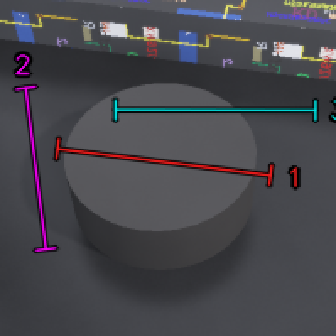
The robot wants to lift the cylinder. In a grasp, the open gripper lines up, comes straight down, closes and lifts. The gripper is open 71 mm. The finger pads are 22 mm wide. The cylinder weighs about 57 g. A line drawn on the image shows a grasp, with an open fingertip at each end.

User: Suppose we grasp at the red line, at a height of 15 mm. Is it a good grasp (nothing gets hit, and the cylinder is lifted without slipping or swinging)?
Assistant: Yes.
